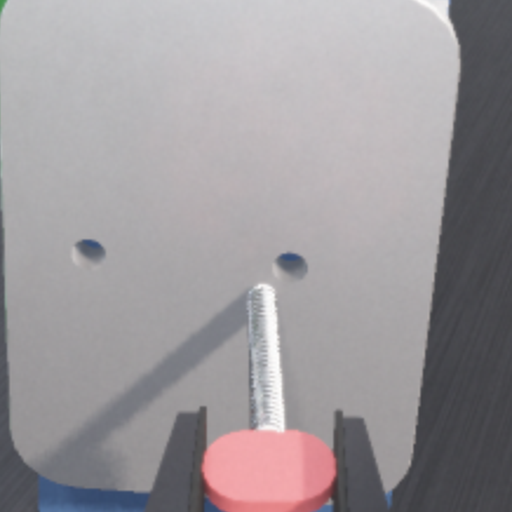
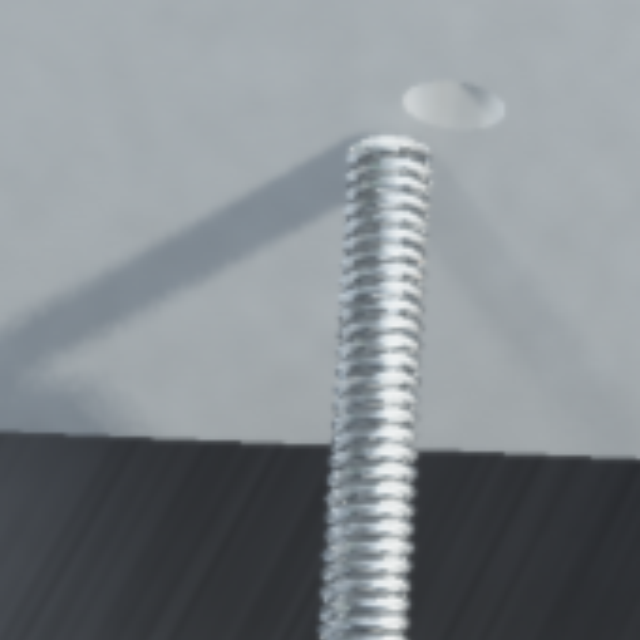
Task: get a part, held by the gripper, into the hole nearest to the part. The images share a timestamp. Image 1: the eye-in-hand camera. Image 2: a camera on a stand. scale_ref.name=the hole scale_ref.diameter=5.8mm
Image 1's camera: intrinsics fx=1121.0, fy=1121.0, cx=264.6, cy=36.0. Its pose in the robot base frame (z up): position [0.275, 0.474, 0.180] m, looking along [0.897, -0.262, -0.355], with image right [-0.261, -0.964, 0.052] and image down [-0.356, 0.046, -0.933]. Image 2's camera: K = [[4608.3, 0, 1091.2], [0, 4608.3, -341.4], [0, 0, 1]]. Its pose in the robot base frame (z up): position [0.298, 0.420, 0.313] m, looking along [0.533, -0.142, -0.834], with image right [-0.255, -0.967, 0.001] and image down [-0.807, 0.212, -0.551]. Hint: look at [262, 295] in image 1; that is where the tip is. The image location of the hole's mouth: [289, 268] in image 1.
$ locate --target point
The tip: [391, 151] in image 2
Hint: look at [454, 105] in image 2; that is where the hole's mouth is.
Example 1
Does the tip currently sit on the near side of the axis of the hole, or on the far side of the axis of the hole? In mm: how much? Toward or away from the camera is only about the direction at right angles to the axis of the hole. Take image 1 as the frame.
Far side, 5.5 mm
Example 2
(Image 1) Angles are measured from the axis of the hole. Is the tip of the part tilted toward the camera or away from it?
toward
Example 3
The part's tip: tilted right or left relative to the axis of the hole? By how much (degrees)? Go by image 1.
Left, 4°
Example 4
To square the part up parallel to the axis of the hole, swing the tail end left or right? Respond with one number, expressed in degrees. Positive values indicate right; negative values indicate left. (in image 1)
-4
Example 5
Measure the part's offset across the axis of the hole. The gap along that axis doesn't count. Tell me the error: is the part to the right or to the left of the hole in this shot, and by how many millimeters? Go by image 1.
To the left, 4.4 millimeters
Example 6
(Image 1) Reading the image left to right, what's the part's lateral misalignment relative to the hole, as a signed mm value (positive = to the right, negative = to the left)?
-4.4 mm
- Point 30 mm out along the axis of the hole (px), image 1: [286, 384]
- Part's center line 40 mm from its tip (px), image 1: [269, 480]
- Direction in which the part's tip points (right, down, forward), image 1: [-0.03, -0.41, 0.91]
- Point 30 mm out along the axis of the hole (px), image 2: [386, 600]
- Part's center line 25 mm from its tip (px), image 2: [367, 564]
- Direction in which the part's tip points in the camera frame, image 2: [-0.02, -0.86, 0.50]
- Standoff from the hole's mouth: 0.3 mm
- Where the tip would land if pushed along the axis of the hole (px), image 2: [391, 147]
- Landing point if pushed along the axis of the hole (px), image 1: [262, 294]
